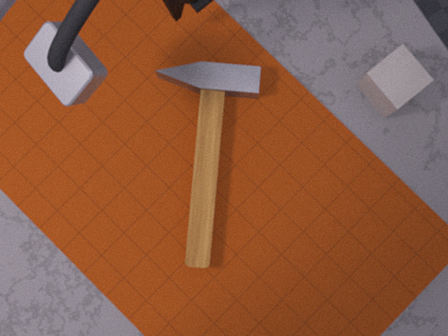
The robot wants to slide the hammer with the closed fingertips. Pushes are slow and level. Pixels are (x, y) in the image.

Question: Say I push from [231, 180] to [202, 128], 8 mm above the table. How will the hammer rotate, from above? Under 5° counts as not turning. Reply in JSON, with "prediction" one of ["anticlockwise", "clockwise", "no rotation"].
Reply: {"prediction": "clockwise"}
